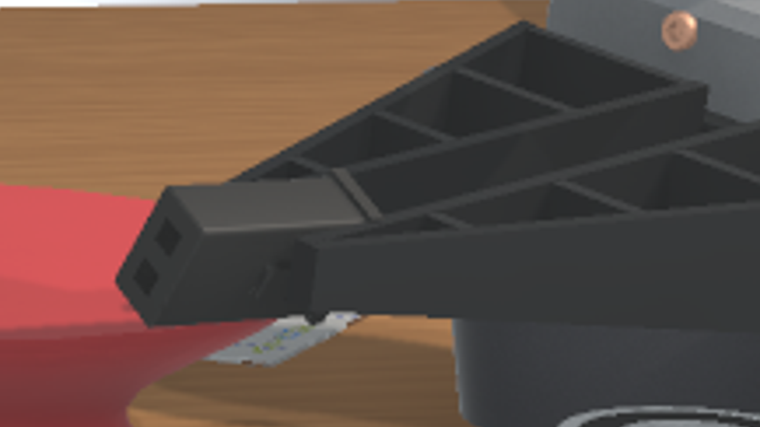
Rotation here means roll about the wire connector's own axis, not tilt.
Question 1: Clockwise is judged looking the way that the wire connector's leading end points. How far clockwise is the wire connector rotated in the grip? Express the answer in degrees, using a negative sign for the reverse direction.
-25
